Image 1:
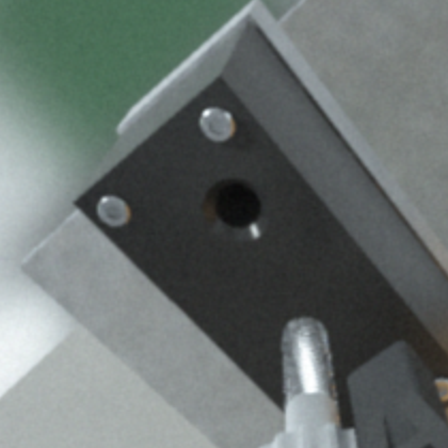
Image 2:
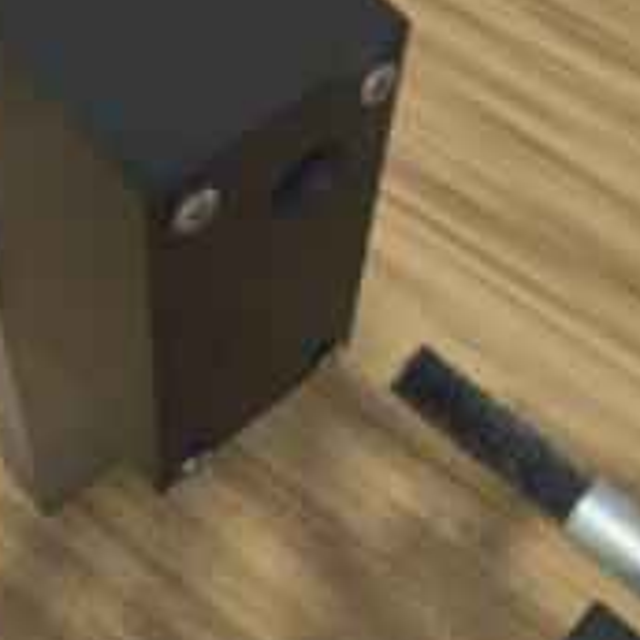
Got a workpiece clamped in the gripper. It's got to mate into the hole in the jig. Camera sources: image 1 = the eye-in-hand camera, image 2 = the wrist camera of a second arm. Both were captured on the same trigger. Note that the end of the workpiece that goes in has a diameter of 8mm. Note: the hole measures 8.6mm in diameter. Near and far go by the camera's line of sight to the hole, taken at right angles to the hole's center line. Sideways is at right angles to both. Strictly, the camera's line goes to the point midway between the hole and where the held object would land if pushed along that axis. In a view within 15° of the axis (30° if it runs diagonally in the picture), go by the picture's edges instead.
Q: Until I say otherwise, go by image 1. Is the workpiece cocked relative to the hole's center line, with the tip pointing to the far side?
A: yes
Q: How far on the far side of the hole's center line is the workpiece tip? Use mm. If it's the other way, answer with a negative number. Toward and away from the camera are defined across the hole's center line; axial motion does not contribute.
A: 11.2
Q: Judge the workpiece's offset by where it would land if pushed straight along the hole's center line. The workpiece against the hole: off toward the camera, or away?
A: away
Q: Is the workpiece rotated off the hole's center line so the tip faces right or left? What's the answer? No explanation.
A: left
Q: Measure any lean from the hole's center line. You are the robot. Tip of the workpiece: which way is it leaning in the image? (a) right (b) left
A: b
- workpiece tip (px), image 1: (304, 336)
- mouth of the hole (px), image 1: (236, 210)
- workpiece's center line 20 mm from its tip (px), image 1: (310, 396)
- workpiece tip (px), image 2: (406, 367)
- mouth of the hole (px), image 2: (306, 182)
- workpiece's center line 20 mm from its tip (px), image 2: (544, 476)
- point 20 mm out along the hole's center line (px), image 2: (430, 304)
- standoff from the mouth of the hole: 18.5 mm
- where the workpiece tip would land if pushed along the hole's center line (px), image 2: (303, 262)
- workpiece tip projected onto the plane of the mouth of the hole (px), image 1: (310, 285)
